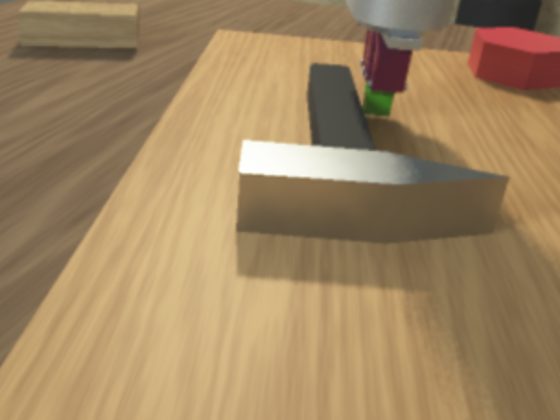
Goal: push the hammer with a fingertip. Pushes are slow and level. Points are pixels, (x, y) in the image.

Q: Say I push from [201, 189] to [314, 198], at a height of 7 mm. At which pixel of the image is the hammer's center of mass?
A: [343, 186]

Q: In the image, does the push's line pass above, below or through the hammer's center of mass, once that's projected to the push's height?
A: Through it

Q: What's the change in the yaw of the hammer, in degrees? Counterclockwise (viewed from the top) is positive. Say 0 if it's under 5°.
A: 0
